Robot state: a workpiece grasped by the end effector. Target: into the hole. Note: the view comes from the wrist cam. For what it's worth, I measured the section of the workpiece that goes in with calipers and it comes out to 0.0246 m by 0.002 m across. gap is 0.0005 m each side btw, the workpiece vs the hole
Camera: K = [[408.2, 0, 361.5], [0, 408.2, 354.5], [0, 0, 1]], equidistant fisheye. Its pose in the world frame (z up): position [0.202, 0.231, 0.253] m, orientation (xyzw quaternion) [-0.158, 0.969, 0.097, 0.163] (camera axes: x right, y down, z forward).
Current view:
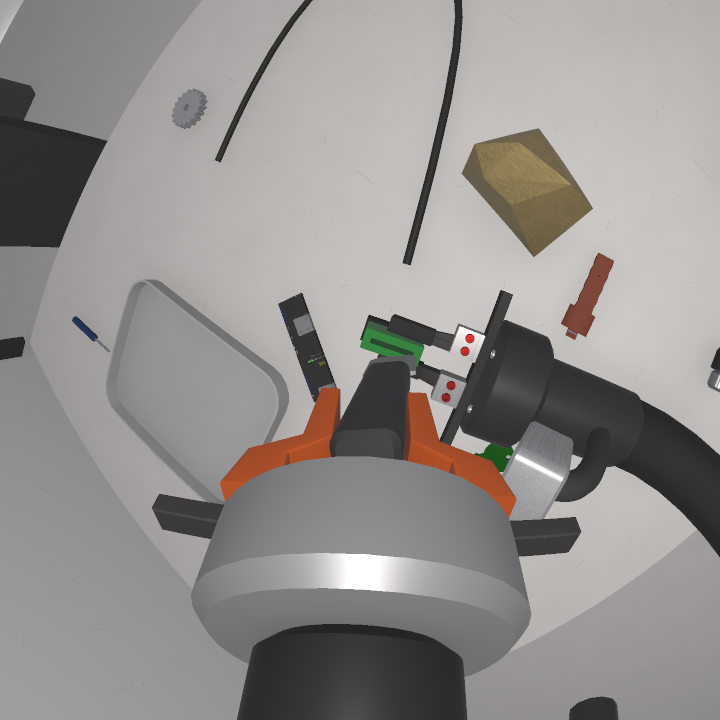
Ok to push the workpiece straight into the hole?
Not yet. Tilt the workpiece's rear end 3.5° right, pivoting on its tip. Twist it 25.8° clockwise, as seen from its rear end. Move the workpiece 1.4 mm left and 4.0 mm up in the image. Then guide it straight in.
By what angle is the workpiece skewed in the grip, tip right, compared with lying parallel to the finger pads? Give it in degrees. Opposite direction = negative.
5.6
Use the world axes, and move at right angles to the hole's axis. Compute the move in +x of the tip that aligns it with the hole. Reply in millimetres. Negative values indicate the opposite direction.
2.3
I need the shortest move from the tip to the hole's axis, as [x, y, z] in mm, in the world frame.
[2.3, -3.4, 0.7]
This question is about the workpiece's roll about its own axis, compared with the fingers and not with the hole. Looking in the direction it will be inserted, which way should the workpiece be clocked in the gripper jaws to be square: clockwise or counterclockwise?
Clockwise
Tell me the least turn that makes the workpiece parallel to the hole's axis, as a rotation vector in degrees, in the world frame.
[-1, -4, 0]
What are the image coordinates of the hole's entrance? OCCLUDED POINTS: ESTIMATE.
(392, 347)
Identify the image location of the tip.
(394, 356)
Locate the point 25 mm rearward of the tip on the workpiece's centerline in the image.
(391, 368)
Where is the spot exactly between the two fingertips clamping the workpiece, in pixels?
(372, 416)
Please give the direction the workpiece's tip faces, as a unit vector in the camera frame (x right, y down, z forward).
[0.14, -0.21, 0.97]
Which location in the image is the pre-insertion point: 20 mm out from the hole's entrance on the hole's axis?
(391, 356)
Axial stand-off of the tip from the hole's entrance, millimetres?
Unclear when looking along the axis: roughly 0 to 23 mm. A side view would help.
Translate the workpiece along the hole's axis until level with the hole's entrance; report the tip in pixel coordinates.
(394, 354)
